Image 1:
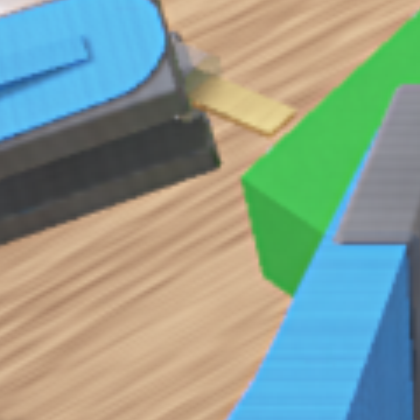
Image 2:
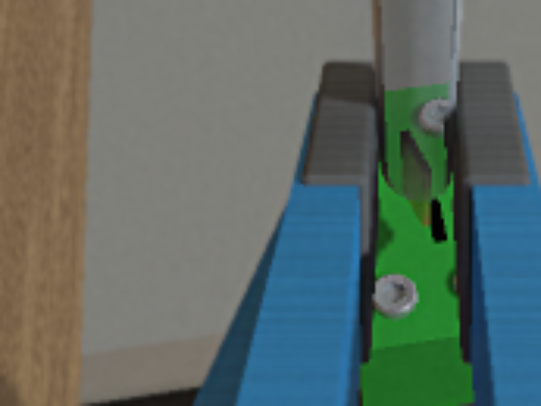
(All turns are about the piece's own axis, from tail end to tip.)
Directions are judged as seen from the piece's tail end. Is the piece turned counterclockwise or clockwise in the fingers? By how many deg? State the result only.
27 degrees counterclockwise
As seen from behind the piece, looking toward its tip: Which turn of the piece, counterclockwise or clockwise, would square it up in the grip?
clockwise
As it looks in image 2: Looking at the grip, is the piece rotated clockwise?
no
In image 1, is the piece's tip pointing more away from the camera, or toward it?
toward
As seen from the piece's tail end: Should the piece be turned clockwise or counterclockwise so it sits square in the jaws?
clockwise
